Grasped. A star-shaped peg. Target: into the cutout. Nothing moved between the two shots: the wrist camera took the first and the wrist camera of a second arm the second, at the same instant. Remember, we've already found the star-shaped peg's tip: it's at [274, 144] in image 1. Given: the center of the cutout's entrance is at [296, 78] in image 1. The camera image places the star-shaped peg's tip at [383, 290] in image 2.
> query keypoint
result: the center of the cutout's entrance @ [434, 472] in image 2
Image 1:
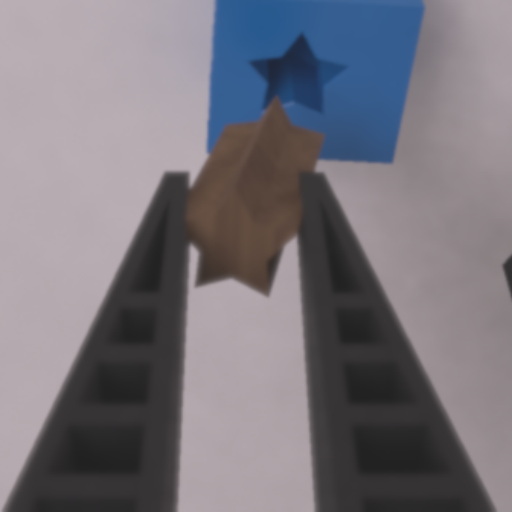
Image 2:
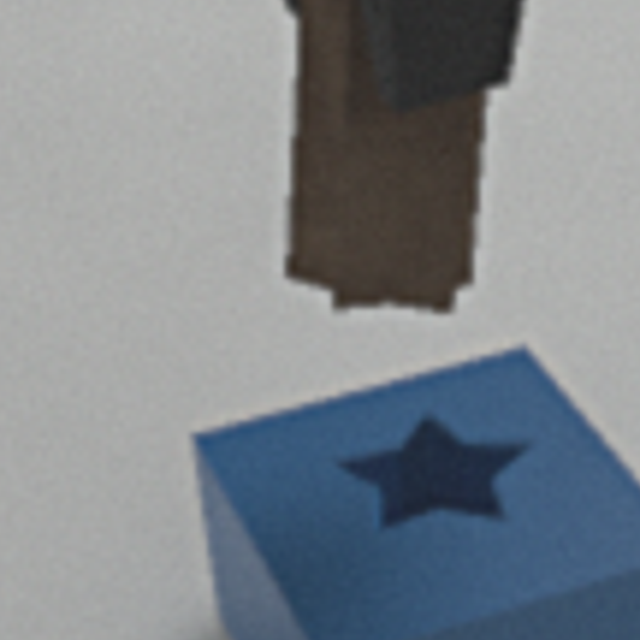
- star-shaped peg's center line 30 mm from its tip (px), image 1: [233, 244]
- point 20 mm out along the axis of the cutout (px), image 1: [304, 156]
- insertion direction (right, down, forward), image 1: [0.00, -0.57, 0.82]
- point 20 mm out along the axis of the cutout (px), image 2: [420, 254]
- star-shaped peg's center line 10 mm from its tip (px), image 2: [392, 160]
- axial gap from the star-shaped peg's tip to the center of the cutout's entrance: 15.2 mm
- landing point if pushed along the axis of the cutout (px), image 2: [395, 451]
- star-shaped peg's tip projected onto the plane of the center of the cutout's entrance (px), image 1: [271, 86]

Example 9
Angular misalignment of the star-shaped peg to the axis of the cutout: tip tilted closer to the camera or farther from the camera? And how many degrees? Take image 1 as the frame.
farther, 14.8°

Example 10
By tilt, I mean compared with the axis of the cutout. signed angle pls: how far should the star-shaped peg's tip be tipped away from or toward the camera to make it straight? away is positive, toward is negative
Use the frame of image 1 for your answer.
-14.8°

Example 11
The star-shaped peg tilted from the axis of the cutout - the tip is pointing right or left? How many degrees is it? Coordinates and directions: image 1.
right, 10.0°

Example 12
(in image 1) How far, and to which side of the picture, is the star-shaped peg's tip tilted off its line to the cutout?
10.0° to the right

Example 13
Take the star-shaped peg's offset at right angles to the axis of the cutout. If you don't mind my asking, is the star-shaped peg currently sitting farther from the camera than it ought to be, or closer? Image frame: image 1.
farther

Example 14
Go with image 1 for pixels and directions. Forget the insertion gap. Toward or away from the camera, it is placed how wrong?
Too far away from the camera
